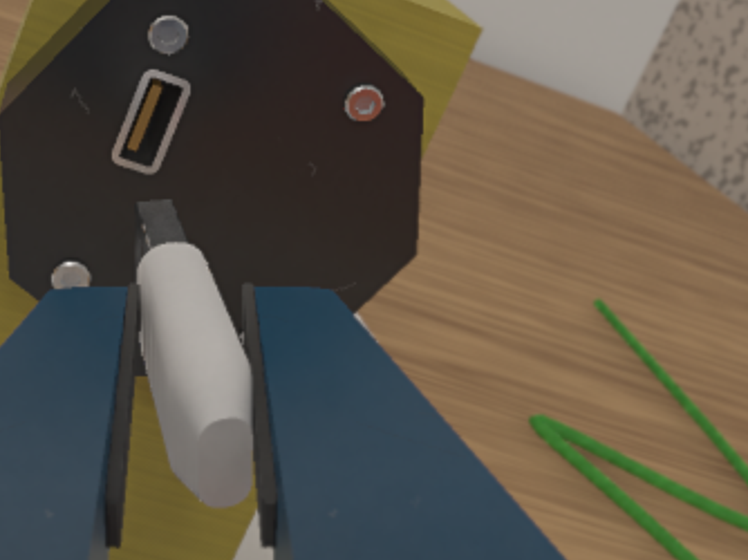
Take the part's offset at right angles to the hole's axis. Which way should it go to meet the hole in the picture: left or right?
Right
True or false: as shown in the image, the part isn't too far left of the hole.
False
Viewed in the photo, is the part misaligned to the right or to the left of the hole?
Left
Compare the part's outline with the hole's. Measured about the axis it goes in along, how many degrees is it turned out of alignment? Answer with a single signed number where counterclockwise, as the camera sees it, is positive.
+21 degrees
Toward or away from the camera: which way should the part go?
Toward the camera
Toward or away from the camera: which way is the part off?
Away from the camera
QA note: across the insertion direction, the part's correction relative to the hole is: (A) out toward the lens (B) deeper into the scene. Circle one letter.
A
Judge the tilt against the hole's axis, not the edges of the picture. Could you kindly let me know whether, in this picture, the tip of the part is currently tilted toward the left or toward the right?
The tip is tilted toward the left.
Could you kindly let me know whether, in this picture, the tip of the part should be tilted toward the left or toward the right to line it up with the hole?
The tip should be tilted toward the right.
